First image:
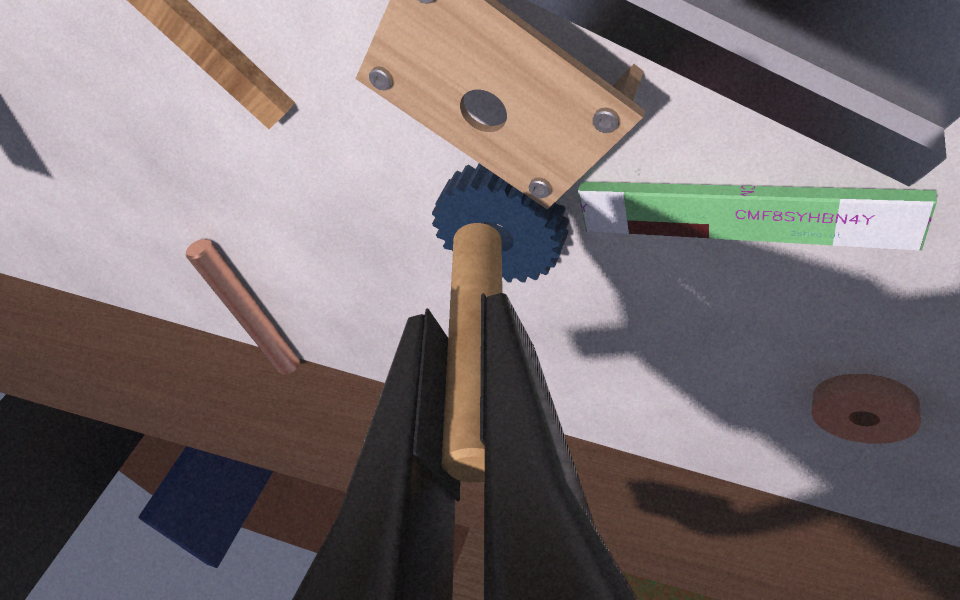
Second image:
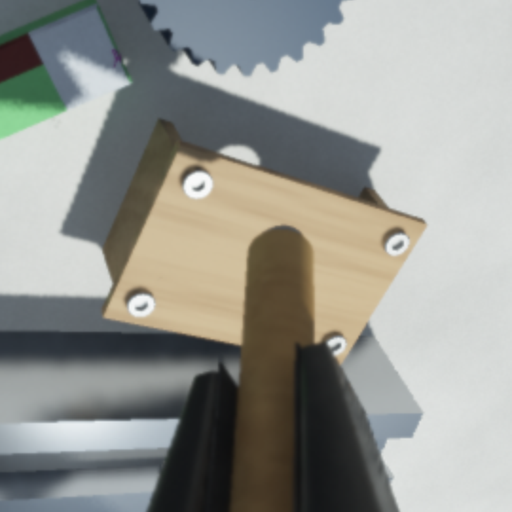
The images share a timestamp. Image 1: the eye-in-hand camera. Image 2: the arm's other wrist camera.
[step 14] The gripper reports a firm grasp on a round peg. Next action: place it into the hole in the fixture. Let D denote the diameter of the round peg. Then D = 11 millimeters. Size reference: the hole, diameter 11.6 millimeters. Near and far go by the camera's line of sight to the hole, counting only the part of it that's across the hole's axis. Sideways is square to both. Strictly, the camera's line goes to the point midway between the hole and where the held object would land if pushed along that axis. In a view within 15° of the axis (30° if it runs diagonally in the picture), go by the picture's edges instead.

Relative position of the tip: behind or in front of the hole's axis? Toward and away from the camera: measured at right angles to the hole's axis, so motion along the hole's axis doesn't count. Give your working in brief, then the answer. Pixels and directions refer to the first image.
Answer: The first image: tip at [477, 238], hole at [483, 111]
The second image: tip at [280, 250], hole at [277, 250]
Let g be the gap along the axis, d the offset away from the first image's camera, and s the offset to the right in the first image
s ≈ 12.5 mm
In the first image it looks 24.8 mm out along the axis: 0.66 g + 0.75 d - 0.04 s = 24.8
In the second image it looks 0.3 mm out along the axis: 0.62 g - 0.56 d - 0.55 s = 0.3
Solving: g = 23.4 mm, d = 13.1 mm
So: behind
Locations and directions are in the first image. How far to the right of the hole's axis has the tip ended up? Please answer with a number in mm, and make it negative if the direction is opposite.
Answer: 12.5
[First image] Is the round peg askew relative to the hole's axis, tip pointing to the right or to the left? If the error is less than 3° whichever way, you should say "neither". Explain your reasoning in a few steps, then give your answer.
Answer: Tip at [477, 238]
50 mm back along its center line: [474, 427]
If it were straight, that would be at [384, 426]
The difference has a component of 75.2 px to the right
At about 5.47 px/mm, that's 75.2 / 5.47 = 13.7 mm
Its back end leans asin(13.7 / 50) = 16° that way, so its tip points to the left
So: left
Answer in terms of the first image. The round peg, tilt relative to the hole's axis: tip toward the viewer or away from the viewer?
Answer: away
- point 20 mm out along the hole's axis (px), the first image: [451, 166]
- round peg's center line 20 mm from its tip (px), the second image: [278, 338]
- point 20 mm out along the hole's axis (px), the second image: [312, 309]
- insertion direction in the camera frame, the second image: [-0.32, -0.61, 0.72]
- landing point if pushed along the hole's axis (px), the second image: [240, 182]
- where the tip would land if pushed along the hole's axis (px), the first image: [509, 172]
